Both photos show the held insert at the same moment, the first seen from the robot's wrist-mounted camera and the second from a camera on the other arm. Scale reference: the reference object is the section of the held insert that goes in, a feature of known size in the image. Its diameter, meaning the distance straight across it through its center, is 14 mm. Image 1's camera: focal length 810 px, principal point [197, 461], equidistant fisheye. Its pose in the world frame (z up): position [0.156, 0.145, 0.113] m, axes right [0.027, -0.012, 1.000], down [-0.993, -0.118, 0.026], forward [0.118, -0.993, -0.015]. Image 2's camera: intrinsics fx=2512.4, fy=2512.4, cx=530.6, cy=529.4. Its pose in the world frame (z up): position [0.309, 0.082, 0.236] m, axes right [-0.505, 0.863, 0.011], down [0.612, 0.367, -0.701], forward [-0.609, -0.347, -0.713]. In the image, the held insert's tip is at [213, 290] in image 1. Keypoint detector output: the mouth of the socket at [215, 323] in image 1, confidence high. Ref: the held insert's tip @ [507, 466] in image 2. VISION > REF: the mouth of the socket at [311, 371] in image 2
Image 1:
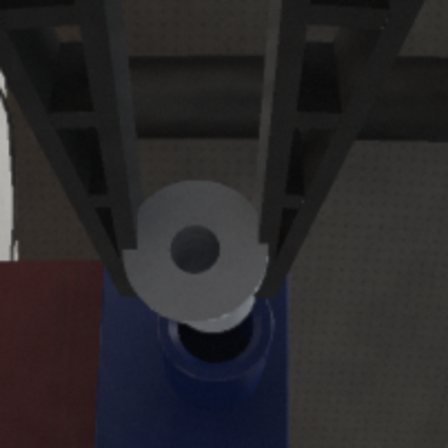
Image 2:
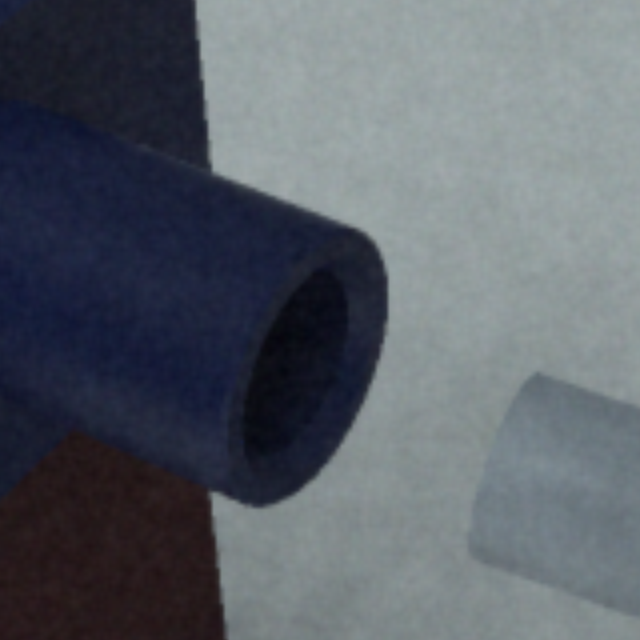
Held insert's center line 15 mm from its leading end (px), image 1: [205, 271]
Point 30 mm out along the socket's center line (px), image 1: [217, 266]
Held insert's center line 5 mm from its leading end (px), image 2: [573, 489]
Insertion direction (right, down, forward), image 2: [-0.86, -0.37, 0.35]
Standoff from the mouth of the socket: 17.0 mm
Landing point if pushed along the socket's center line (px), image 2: [306, 382]
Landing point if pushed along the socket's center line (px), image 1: [212, 319]

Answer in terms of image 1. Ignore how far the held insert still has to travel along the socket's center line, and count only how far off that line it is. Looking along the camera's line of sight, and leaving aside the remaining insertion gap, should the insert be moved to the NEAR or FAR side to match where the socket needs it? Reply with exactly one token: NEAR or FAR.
NEAR

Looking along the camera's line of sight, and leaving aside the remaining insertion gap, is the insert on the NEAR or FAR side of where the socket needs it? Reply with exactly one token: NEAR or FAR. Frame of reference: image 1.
FAR

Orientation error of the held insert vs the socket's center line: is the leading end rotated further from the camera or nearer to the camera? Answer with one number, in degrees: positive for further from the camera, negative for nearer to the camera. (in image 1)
9

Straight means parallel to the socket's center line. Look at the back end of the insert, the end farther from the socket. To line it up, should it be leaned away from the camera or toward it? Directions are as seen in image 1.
Away

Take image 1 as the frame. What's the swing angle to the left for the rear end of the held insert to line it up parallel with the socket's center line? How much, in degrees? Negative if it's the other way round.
-5

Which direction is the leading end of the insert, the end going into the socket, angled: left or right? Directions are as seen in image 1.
right
